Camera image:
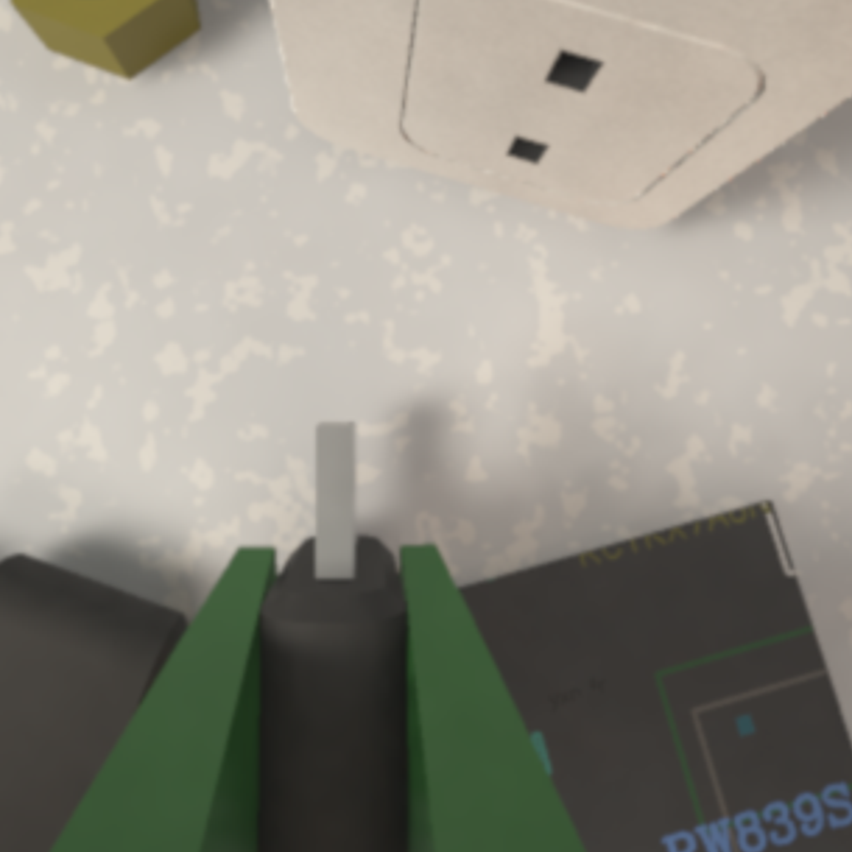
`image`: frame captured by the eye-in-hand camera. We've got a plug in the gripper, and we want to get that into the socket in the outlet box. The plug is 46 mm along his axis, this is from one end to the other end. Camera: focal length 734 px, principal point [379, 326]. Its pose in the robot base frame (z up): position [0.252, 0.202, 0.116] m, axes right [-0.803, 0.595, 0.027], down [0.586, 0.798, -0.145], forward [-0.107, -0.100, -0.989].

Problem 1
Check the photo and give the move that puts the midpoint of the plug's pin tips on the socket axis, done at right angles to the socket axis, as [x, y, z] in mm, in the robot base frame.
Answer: [-8.2, 10.9, 8.7]
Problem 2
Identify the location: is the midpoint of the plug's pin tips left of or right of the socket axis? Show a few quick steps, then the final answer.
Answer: Tip at [338, 421], socket at [547, 116]
Gap along the axis ≈ 42.8 mm
Pushed straight in, it lands at [433, 114]
Its miss has a component of 109.4 px left
Scale that way ≈ 7.8 px/mm
Offset = 109.4 / 7.8 = 14.0 mm
Final answer: left
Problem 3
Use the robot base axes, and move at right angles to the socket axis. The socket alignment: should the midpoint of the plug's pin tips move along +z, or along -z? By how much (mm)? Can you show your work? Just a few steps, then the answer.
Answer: Move right ≈ 14.0 mm, along [-0.60, 0.80, 0.04]
Move farther from the camera ≈ -8.1 mm, along [-0.03, 0.03, -1.00]
z: 14.0 × 0.04 + -8.1 × -1.0 = 8.7 mm
Final answer: 8.7 mm +z
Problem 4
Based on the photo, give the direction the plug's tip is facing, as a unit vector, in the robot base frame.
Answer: [-0.59, -0.81, 0.02]
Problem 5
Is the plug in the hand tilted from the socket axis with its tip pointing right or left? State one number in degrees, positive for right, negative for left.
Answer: -17
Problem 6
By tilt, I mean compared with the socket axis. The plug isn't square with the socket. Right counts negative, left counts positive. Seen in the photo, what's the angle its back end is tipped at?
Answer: -17°
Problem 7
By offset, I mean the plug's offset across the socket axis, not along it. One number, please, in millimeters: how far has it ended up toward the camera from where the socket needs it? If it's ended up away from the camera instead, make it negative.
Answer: -8.1 mm
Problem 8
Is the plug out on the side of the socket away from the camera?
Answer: Yes
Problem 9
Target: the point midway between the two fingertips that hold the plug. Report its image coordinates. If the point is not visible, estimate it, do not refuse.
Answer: [339, 599]
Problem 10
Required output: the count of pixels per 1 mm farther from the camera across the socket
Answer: 4.0
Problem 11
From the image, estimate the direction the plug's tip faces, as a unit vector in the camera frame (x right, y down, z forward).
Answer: [-0.01, -0.99, 0.13]
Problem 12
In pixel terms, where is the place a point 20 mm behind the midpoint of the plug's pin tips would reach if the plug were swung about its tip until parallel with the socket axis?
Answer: [290, 580]
